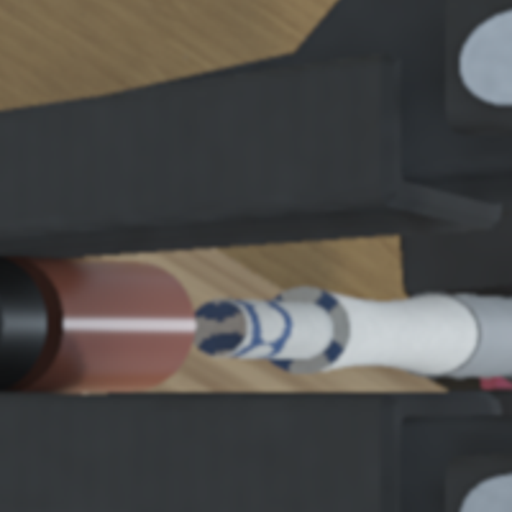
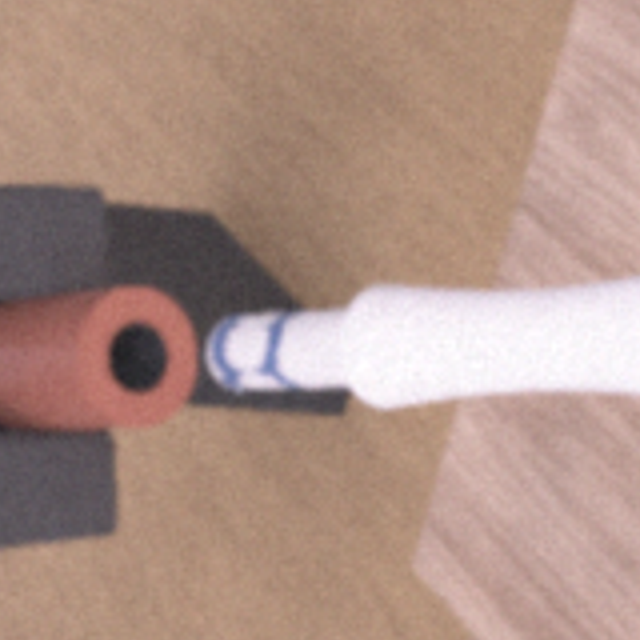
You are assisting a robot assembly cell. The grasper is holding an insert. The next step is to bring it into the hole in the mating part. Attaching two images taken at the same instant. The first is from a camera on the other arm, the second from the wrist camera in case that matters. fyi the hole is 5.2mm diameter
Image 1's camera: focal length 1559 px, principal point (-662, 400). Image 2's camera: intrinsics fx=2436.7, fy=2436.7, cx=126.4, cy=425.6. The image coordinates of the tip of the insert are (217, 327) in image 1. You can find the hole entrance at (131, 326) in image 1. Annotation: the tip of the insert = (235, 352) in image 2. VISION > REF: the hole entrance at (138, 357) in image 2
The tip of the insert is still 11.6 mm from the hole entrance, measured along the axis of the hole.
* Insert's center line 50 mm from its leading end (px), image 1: (472, 336)
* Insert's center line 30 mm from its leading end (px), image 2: (576, 338)
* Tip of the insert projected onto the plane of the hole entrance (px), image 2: (138, 358)
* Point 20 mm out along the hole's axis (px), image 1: (276, 328)
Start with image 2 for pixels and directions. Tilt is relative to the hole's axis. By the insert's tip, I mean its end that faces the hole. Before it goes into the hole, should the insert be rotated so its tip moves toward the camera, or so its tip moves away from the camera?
It should be rotated so its tip moves away from the camera.
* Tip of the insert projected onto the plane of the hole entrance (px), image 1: (131, 326)
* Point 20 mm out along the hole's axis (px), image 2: (312, 348)
